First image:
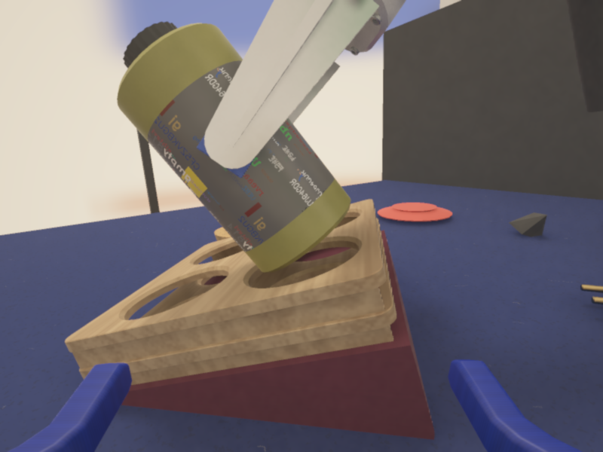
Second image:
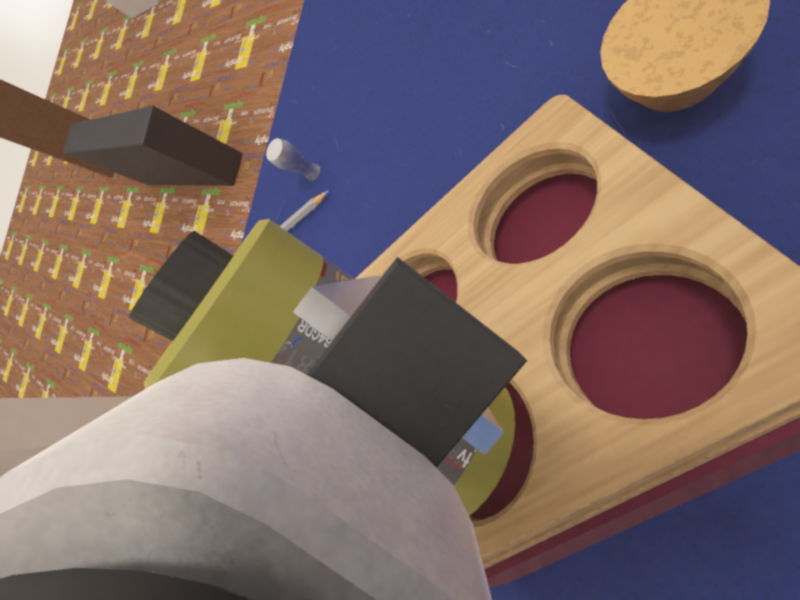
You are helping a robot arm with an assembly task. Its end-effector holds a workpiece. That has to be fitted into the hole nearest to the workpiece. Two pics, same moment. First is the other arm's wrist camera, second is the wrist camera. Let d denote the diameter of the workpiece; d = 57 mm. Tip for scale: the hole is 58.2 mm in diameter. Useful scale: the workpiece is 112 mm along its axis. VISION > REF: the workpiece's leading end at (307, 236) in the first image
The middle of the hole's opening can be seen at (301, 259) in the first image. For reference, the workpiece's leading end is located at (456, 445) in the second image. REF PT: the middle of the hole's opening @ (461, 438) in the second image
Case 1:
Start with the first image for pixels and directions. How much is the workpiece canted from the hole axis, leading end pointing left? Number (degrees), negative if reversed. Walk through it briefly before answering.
Leading end at (307, 236)
50 mm back along its center line: (242, 157)
If it were straight, that would be at (275, 138)
The difference has a component of 37.8 px left
At about 2.1 px/mm, that's 37.8 / 2.1 = 18.0 mm
Its tail end leans asin(18.0 / 50) = 21° that way, so its leading end points right
Answer: -21

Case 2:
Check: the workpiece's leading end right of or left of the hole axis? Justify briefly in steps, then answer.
Leading end at (307, 236), hole at (301, 259)
Gap along the axis ≈ 10.2 mm
Pushed straight in, it lands at (313, 254)
Its miss has a component of 12.1 px right
Scale that way ≈ 1.97 px/mm
Offset = 12.1 / 1.97 = 6.1 mm
Answer: right
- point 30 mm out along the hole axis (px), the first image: (283, 202)
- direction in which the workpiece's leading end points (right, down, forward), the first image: [0.63, 0.76, 0.17]
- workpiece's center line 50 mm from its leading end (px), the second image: (346, 380)
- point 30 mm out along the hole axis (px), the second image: (413, 425)
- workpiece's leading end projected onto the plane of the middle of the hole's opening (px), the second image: (471, 449)

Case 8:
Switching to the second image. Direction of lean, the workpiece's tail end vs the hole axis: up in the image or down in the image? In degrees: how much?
up, 13°

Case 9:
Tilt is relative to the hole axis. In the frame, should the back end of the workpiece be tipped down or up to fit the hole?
down

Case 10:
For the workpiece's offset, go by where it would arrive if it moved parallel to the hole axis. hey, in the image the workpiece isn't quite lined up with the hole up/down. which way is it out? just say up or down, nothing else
down

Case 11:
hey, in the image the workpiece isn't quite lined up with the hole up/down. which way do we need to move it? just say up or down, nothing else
up

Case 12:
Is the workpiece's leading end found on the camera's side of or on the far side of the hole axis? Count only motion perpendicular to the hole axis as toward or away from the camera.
camera's side
